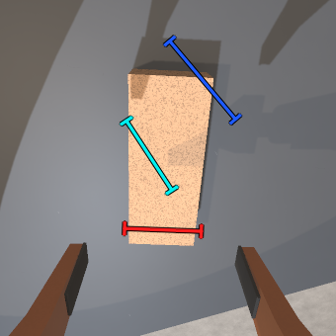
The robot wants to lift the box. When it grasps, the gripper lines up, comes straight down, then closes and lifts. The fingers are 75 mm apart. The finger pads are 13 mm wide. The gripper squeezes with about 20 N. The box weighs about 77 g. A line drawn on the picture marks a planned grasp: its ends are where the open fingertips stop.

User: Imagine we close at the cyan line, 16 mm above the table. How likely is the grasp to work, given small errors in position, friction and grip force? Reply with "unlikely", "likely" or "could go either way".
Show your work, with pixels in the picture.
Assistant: Open fingertips: (126, 120) and (171, 190)
Way in: a finger hits the box at (128, 124).
Answer: unlikely
